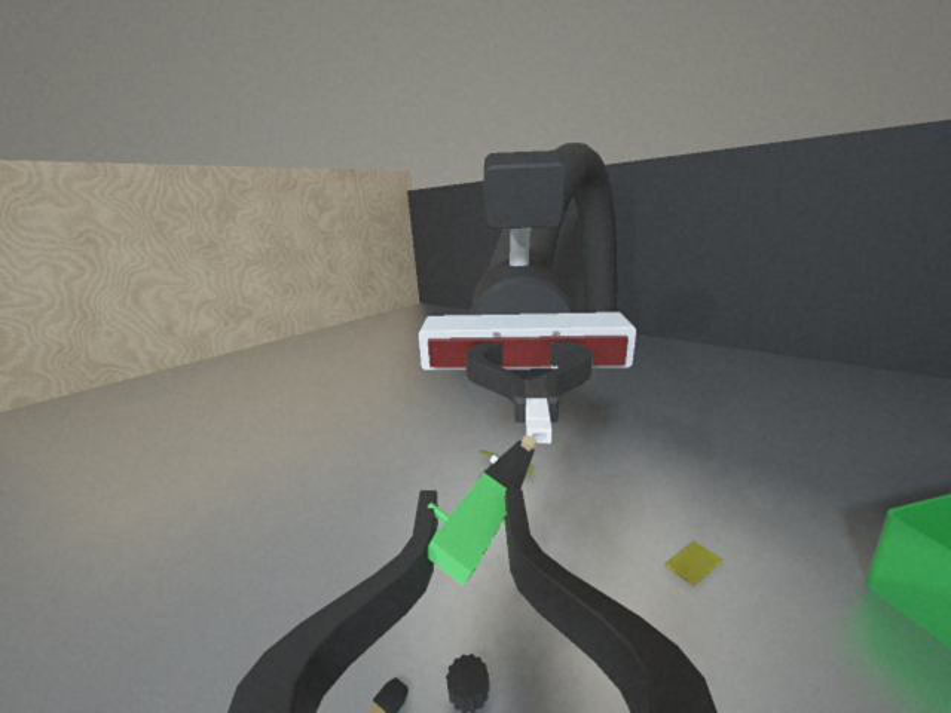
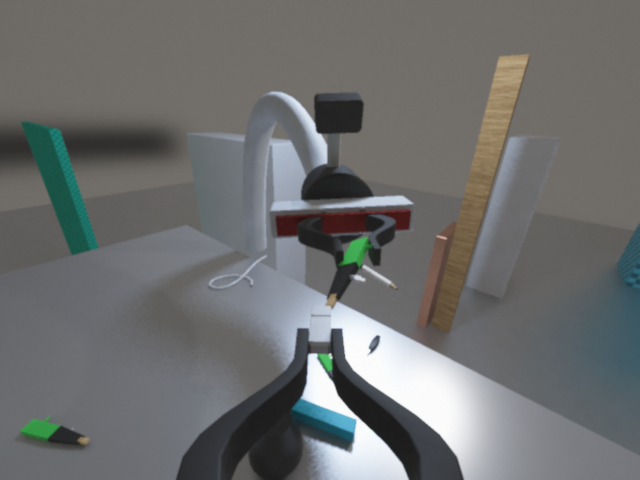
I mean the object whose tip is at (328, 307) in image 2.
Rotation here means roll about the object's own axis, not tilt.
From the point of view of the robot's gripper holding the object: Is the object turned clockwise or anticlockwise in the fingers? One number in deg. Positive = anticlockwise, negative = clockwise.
-27
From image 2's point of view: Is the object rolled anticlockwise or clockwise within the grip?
anticlockwise
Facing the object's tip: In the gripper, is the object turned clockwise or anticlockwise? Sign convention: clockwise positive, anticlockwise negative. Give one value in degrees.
-27
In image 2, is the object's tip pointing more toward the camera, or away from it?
toward
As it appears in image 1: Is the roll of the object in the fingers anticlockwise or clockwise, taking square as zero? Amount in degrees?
27 deg clockwise
